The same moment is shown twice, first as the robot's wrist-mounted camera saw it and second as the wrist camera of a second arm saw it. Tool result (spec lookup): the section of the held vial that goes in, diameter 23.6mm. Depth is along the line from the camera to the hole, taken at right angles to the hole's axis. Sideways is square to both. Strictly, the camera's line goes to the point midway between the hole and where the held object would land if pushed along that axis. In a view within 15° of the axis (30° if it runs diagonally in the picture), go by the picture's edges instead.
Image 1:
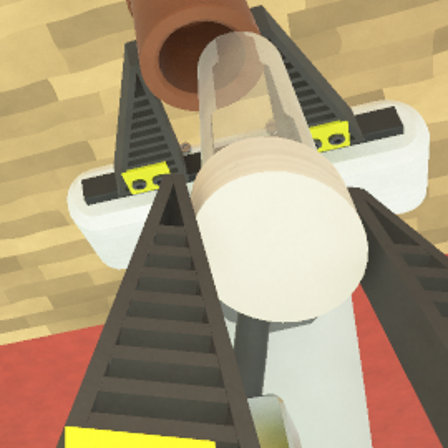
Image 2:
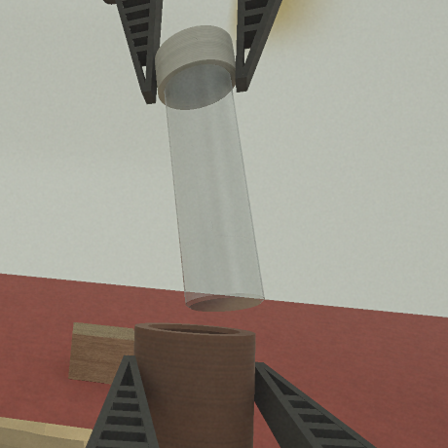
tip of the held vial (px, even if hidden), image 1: [239, 69]
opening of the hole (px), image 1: [202, 60]
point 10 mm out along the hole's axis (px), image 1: [207, 78]
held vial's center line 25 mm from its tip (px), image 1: [246, 99]
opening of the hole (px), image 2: [192, 328]
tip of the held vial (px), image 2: [224, 305]
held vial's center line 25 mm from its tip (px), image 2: [215, 232]
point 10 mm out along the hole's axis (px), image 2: [193, 297]
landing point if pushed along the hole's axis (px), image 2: [223, 330]
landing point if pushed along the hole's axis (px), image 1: [234, 55]
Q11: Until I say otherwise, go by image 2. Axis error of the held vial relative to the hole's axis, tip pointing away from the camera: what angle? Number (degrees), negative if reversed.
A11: -14
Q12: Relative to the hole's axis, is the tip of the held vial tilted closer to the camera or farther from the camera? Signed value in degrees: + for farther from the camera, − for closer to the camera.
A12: -14
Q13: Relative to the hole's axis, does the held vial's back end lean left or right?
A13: left
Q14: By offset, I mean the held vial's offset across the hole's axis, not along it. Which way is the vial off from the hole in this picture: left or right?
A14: right
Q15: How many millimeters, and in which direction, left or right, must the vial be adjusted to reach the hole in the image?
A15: 9.3 mm, left
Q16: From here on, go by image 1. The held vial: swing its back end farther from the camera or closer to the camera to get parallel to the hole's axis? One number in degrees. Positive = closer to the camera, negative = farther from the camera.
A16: -15
